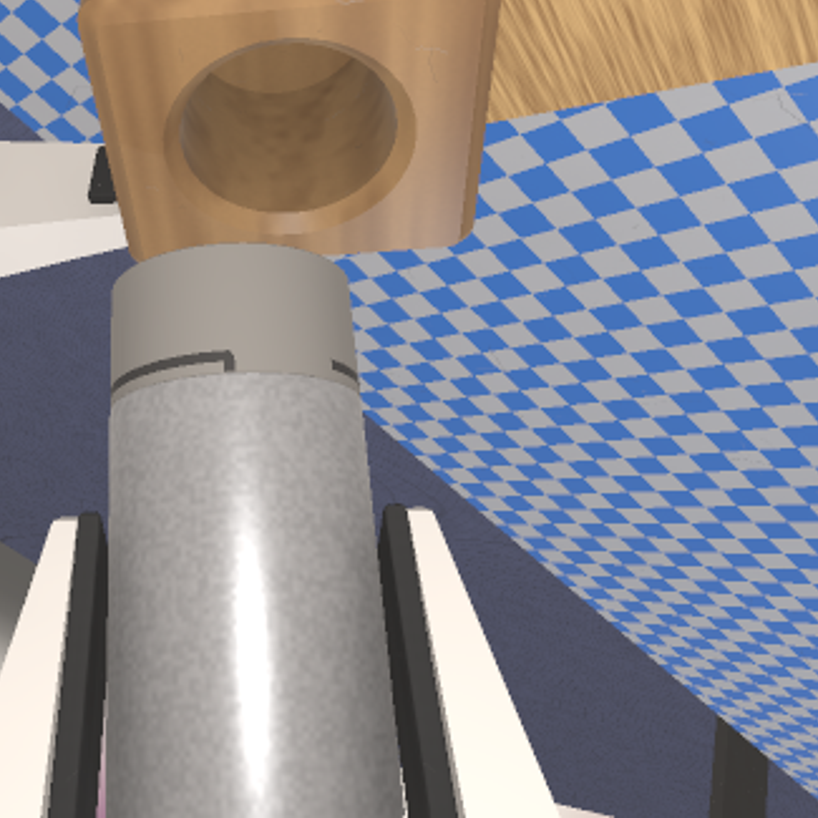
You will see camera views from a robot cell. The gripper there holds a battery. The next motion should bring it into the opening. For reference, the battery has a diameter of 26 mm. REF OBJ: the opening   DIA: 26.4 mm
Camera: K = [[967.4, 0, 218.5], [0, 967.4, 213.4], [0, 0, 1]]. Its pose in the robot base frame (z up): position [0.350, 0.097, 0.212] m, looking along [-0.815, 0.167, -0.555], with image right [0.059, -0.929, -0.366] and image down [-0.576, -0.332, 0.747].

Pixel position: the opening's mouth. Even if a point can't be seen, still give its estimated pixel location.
(289,145)

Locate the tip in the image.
(230,290)

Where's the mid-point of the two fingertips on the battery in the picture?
(242,537)

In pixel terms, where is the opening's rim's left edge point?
(180,152)

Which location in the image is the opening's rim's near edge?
(286,53)

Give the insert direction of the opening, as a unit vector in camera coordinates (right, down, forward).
[-0.01, -0.69, 0.72]

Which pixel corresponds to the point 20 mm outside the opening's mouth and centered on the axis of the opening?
(301,266)

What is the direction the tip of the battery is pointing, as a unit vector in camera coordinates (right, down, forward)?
[-0.04, -0.89, 0.45]

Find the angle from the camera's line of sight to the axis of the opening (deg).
40°

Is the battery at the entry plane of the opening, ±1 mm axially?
No

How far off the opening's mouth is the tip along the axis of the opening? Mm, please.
18.3 mm

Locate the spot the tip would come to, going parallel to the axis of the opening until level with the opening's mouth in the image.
(227,179)

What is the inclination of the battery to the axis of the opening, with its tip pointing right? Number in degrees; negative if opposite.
0

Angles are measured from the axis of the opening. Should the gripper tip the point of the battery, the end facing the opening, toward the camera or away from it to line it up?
Away from it

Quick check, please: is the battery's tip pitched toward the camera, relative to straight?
Yes

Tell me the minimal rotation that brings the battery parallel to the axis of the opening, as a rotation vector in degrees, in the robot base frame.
[-3, 18, 8]

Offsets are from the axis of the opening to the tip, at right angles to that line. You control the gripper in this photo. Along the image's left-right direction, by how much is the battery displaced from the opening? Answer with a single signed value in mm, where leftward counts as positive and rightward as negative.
+7.8 mm

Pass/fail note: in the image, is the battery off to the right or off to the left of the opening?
Off to the left

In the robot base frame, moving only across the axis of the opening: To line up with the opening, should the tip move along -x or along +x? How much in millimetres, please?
+x, 5.8 mm

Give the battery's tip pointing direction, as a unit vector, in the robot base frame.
[0.15, 0.41, -0.90]

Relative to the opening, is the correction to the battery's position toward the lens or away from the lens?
Toward the lens

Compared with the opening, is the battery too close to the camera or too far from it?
Too far

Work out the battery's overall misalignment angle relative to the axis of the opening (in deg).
20°
